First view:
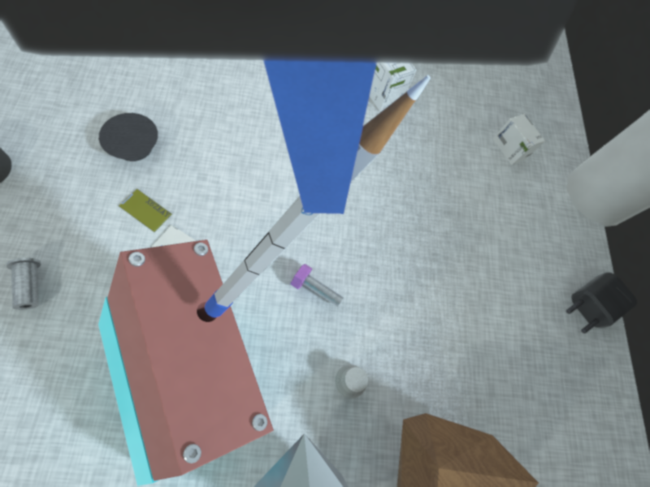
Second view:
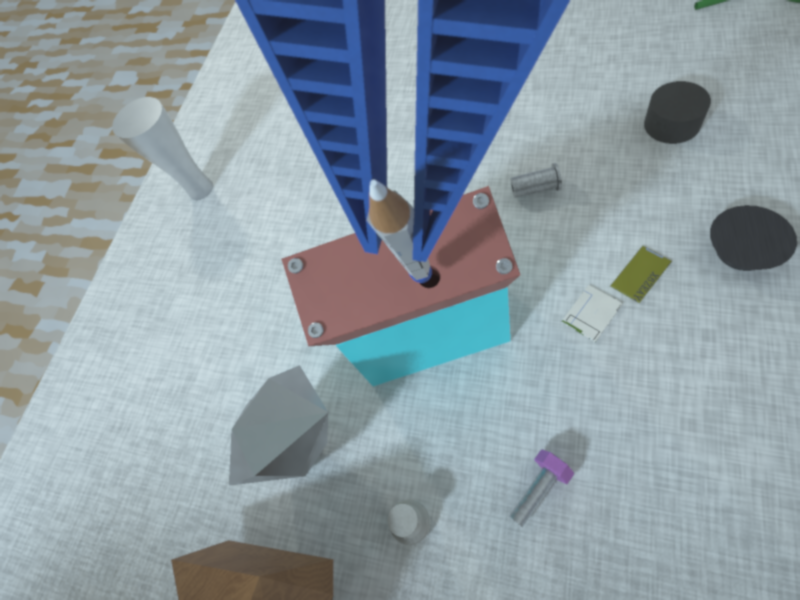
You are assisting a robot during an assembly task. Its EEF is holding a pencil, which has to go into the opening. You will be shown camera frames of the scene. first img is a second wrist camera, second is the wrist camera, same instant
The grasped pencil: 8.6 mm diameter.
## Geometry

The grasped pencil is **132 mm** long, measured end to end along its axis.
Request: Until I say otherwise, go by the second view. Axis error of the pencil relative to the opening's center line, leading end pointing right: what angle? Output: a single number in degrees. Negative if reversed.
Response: 0
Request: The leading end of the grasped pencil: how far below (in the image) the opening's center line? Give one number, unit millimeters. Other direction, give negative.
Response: 0
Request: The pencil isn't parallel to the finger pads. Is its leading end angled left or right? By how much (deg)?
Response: 1° left
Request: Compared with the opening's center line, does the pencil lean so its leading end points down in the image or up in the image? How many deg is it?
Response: 2° up
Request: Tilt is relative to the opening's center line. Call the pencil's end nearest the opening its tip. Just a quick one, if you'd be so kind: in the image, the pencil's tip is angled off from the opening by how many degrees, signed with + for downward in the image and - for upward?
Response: -2°
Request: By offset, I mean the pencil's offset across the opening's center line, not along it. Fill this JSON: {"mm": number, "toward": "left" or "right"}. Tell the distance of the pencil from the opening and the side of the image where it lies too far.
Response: {"mm": 3, "toward": "left"}
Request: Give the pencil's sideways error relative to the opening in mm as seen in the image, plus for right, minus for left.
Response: -3 mm
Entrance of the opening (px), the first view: [207, 311]
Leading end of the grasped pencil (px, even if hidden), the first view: [214, 308]
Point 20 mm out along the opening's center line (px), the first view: [220, 295]
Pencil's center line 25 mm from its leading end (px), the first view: [235, 285]
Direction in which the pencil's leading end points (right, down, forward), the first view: [-0.52, 0.46, 0.72]
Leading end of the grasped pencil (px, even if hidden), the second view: [420, 272]
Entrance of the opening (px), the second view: [428, 276]
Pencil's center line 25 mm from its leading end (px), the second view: [417, 265]
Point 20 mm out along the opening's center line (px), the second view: [426, 270]
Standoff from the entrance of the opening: 12 mm
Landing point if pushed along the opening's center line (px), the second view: [422, 275]
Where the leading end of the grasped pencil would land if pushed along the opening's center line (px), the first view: [206, 317]
